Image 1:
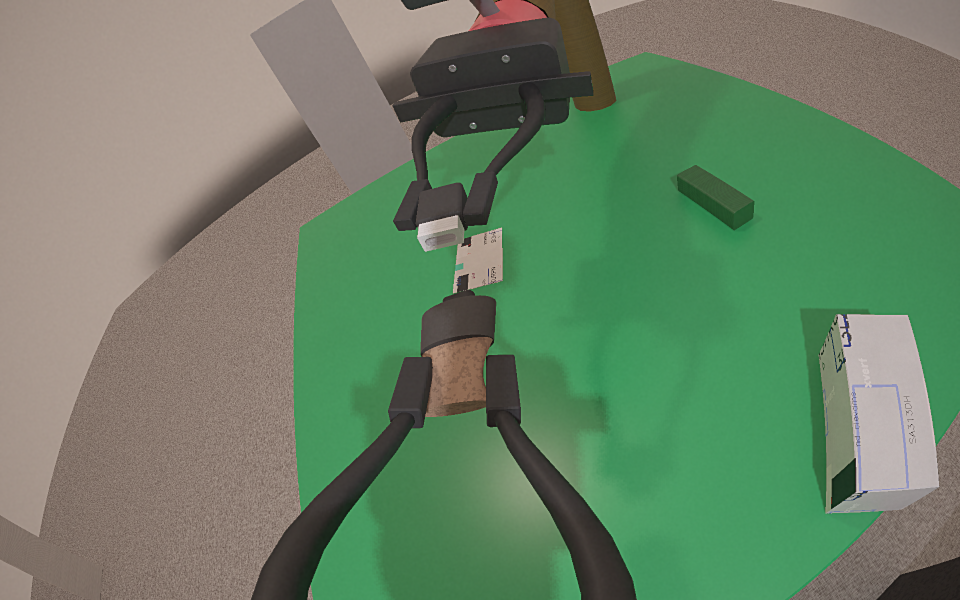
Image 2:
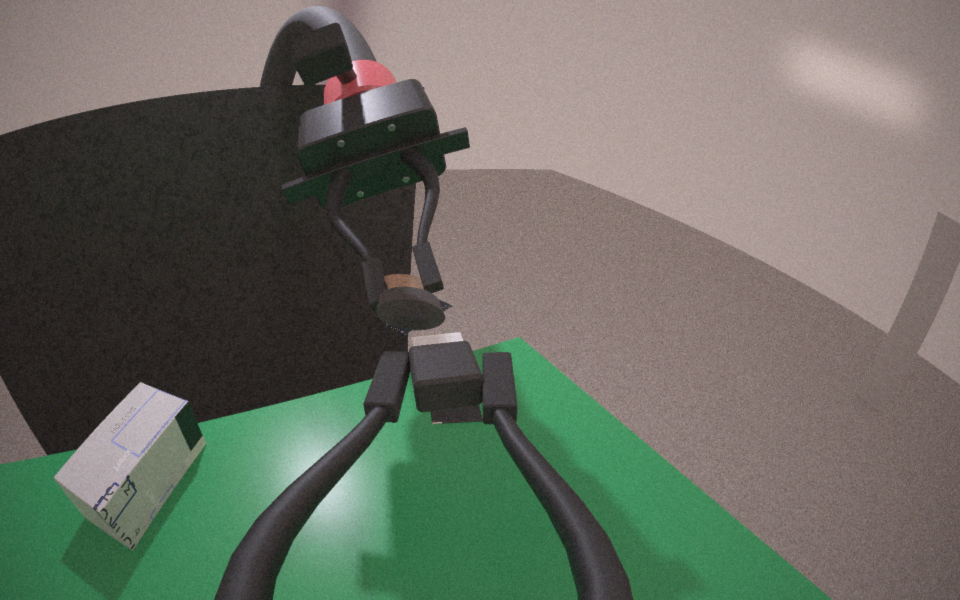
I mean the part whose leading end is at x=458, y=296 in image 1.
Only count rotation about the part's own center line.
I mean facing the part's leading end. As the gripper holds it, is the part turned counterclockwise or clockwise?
Clockwise
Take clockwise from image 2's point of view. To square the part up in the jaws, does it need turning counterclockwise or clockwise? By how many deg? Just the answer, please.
26 degrees counterclockwise
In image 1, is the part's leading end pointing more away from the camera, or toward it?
Away
